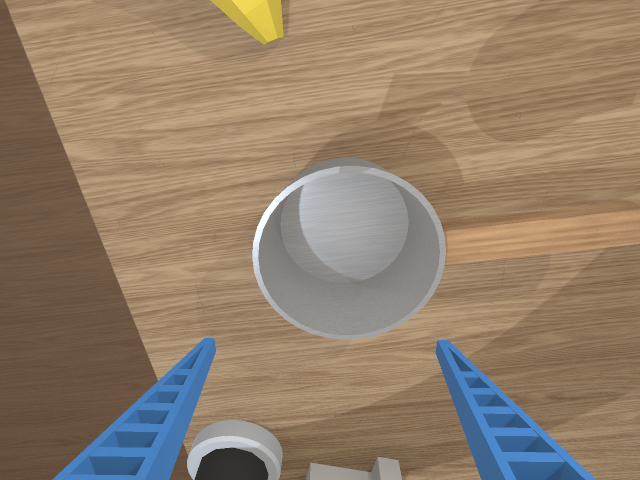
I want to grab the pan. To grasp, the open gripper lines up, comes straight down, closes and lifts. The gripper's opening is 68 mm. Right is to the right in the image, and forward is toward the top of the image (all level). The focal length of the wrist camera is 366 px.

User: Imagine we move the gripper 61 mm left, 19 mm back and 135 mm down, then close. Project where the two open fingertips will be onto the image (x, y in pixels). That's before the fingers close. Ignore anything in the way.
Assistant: [183, 233] and [285, 233]

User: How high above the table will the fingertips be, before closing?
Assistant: 26 mm

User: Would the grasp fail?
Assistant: No.

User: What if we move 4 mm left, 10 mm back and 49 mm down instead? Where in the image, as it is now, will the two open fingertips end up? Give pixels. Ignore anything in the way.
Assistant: [239, 288] and [393, 289]

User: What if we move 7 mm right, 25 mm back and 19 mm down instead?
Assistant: [254, 363] and [432, 365]

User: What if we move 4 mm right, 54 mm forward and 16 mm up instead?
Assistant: [184, 187] and [510, 187]

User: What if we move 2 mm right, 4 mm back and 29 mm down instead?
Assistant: [242, 304] and [419, 305]

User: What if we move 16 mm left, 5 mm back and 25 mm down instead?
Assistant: [193, 310] and [373, 311]

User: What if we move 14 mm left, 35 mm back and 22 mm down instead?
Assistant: [206, 379] and [375, 380]

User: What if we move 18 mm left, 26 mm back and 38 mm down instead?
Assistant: [204, 334] and [362, 336]
